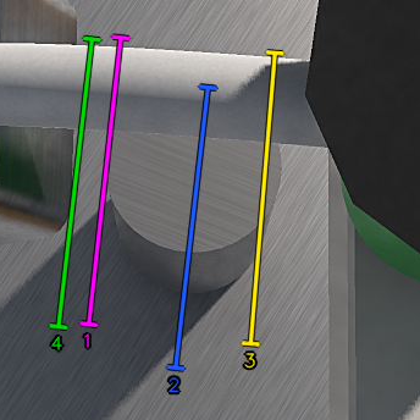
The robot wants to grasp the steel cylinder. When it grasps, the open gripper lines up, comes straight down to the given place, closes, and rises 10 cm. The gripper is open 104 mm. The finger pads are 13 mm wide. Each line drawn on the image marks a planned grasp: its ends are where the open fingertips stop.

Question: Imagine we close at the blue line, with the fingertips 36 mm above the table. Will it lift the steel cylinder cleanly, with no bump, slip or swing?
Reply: Yes
